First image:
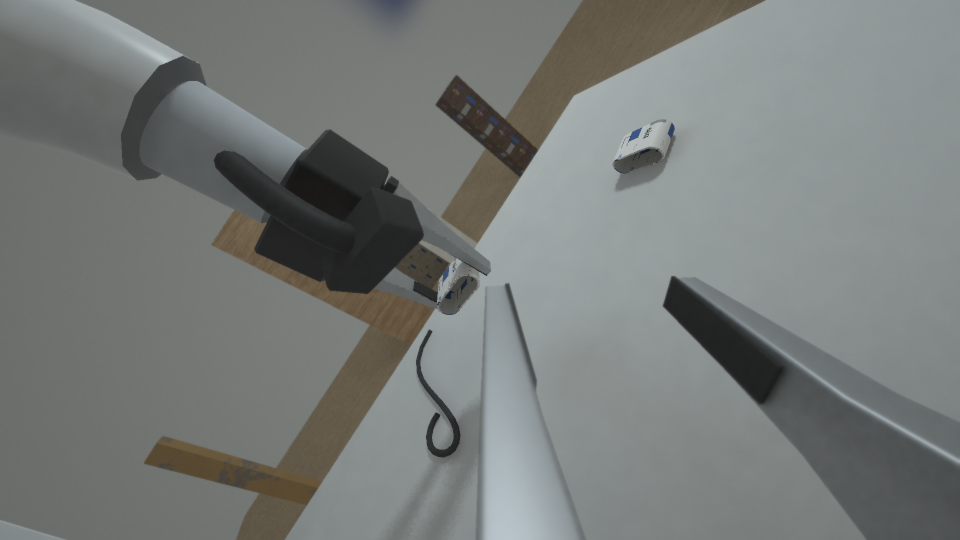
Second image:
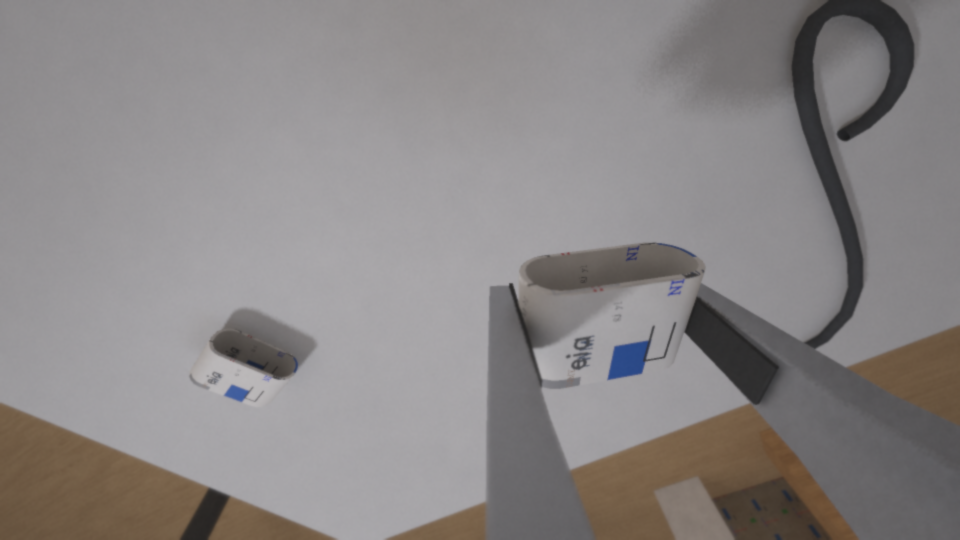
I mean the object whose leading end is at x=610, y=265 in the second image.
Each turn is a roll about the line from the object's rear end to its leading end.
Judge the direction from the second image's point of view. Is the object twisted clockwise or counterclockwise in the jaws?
counterclockwise

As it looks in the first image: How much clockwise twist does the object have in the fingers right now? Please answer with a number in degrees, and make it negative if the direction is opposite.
-6.7
